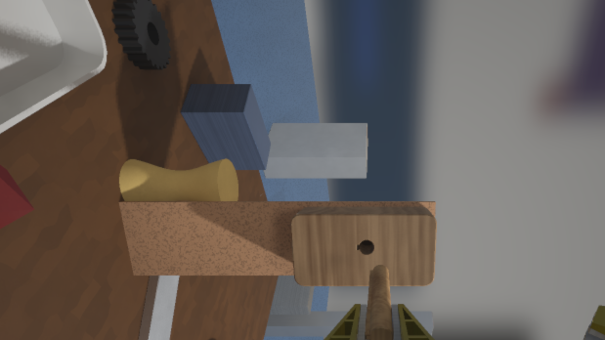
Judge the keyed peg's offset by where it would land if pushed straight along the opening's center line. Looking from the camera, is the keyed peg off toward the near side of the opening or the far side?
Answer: Far side
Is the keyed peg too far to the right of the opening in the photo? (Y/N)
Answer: Y
